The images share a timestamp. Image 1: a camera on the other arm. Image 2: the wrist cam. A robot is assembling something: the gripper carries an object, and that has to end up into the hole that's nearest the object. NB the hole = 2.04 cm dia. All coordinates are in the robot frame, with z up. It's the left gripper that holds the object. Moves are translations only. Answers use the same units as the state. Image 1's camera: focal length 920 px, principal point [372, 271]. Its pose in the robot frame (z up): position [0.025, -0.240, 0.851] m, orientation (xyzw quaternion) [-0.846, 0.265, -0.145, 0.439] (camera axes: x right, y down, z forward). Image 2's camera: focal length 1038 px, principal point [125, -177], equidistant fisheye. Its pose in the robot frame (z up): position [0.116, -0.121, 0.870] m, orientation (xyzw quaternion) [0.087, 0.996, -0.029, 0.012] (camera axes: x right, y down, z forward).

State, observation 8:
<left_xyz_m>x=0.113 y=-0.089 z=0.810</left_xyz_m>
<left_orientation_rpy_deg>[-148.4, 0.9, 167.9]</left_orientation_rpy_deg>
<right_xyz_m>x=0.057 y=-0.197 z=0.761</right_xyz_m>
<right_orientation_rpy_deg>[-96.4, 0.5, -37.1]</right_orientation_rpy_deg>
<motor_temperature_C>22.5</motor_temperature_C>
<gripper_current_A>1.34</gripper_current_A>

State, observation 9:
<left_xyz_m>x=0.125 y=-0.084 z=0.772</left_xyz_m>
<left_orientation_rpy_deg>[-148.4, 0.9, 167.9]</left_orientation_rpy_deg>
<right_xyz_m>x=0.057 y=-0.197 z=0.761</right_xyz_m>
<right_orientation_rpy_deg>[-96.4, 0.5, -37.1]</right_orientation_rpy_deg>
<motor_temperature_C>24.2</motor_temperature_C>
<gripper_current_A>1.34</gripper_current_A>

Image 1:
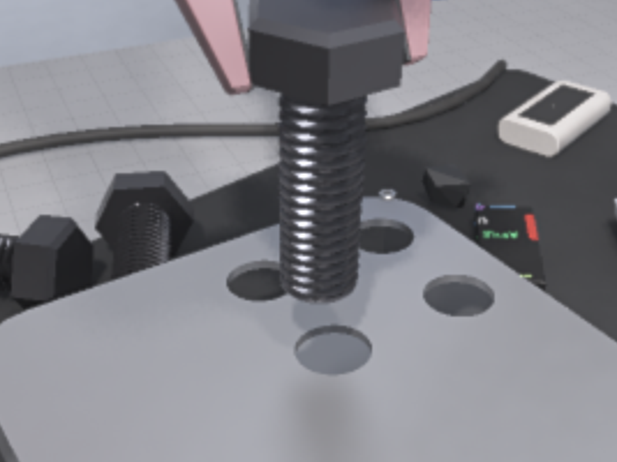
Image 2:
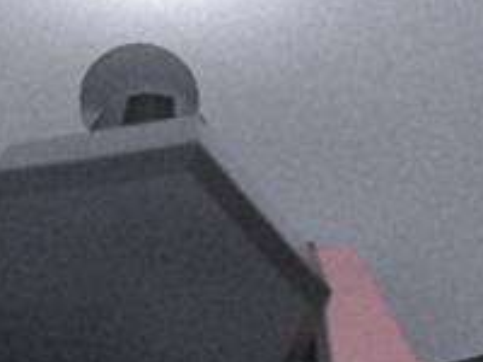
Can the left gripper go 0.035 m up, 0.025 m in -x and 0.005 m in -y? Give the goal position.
x=0.100 y=-0.089 z=0.807
